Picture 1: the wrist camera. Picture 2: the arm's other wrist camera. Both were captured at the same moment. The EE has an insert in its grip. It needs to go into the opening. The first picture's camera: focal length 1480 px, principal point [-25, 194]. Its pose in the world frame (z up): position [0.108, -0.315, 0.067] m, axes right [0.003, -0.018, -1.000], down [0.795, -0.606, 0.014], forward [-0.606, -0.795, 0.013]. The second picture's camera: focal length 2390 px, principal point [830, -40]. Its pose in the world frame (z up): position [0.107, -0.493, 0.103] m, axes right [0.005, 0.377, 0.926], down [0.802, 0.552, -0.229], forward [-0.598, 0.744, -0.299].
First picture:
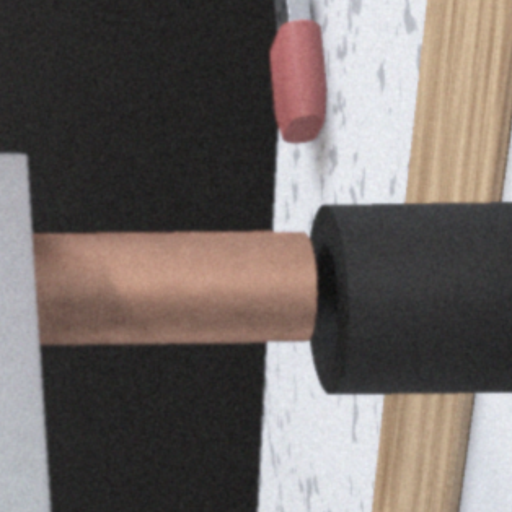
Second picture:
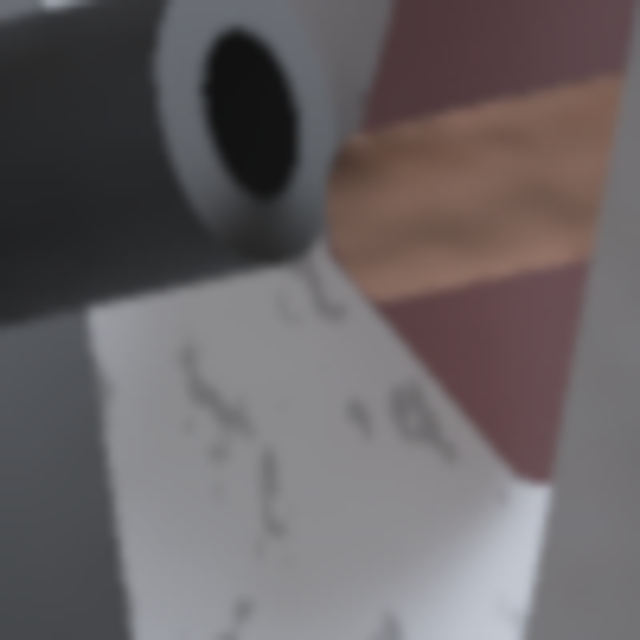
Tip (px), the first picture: [304, 286]
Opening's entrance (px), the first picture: [325, 299]
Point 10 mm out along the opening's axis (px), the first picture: [199, 300]
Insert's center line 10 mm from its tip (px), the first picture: [169, 287]
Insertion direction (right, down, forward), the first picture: [1.00, -0.01, -0.01]
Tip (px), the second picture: [371, 217]
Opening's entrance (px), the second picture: [252, 113]
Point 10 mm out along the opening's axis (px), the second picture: [434, 68]
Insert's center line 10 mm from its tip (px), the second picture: [553, 177]
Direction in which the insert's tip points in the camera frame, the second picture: [-0.93, 0.23, 0.29]
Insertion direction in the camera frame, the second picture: [-0.93, 0.23, 0.30]
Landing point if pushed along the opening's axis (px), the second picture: [316, 230]
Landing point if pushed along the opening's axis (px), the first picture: [346, 285]

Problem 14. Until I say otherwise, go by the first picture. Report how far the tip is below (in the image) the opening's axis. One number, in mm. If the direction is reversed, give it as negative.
-1

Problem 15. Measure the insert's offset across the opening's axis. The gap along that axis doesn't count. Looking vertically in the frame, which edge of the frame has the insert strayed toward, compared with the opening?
The top edge

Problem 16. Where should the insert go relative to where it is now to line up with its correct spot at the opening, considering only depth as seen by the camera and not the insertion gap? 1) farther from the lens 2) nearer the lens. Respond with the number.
1

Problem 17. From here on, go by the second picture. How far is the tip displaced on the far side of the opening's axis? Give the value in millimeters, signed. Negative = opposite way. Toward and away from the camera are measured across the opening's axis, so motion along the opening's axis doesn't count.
3
